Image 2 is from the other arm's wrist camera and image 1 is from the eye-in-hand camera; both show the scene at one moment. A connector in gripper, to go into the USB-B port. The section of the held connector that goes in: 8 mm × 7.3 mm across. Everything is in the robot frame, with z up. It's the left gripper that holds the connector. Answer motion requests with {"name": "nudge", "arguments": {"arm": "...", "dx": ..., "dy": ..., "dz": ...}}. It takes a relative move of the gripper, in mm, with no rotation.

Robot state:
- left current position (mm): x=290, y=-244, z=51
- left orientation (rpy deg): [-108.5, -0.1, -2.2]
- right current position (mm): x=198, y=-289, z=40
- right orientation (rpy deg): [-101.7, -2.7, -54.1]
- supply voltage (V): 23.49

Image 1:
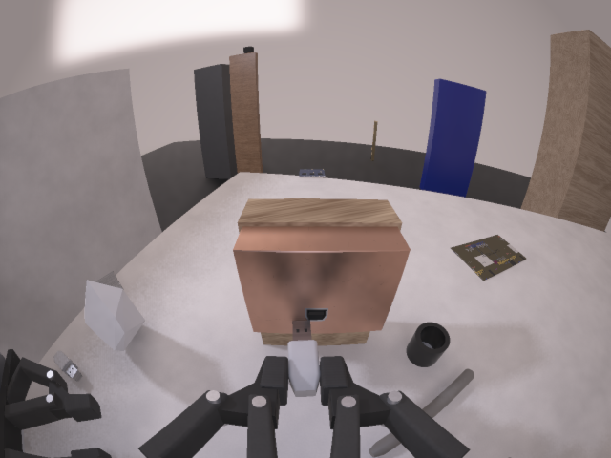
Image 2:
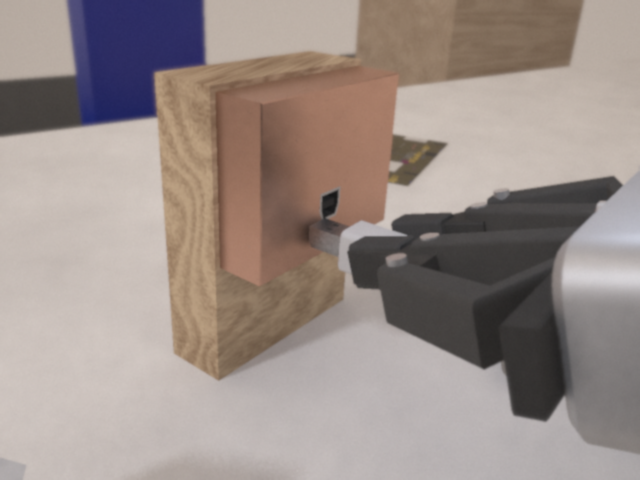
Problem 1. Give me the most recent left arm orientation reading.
[-108.5, -0.1, -2.2]
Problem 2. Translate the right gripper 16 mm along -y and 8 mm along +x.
{"name": "nudge", "arguments": {"arm": "right", "dx": 8, "dy": -16, "dz": 0}}
